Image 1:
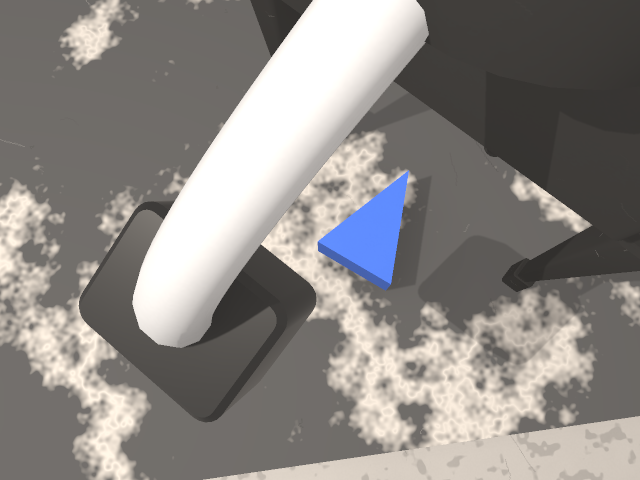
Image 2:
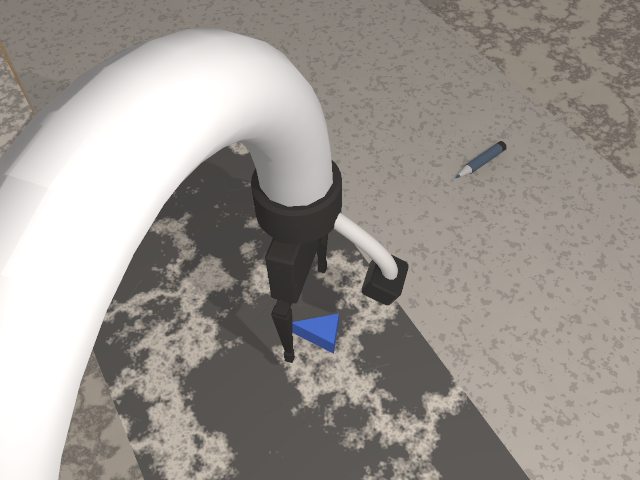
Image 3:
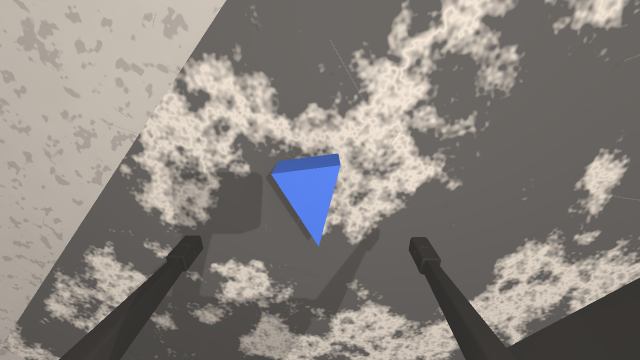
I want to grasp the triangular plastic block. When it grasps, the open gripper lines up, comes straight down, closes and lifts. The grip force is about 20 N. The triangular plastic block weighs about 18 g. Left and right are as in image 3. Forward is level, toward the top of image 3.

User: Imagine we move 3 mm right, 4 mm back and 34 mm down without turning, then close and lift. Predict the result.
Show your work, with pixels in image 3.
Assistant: Open fingertips: (232, 215) and (395, 216)
Their height above the table: 8 mm
Way in: clear.
The fingers overlap it by 15 mm from their tips.
Width at the pads: 11 mm
Once gripped, the pads press on it about 20° from head-on.
Weight: about 18 g
Center of mass: (311, 189), 20 mm horizontally from the middle of where it's gripped
The pads can hold that.
Answer: It's held firmly, and lifts cleanly.
